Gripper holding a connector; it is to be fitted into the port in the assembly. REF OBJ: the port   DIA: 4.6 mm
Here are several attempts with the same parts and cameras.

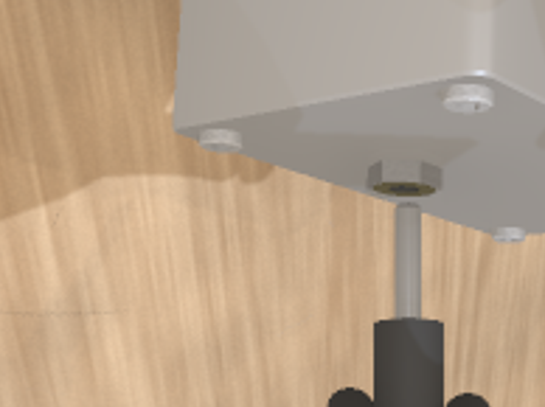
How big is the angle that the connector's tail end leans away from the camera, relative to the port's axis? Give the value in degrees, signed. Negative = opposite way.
-2

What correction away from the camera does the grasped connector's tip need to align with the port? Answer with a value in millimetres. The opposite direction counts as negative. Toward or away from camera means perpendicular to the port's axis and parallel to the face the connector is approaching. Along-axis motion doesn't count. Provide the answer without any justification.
-9

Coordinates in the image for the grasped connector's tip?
(408, 204)

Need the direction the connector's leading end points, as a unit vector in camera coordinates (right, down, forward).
[0.01, -0.98, 0.20]

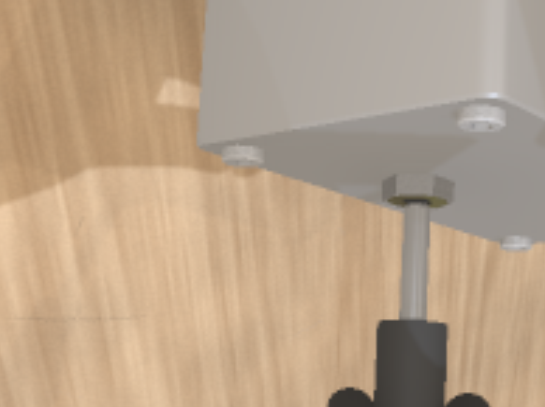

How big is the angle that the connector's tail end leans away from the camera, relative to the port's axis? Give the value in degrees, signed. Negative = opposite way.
0

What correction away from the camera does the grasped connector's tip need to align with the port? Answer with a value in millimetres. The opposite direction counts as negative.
0

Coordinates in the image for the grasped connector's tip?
(417, 204)

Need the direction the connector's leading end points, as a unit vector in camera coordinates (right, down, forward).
[0.05, -0.98, 0.17]
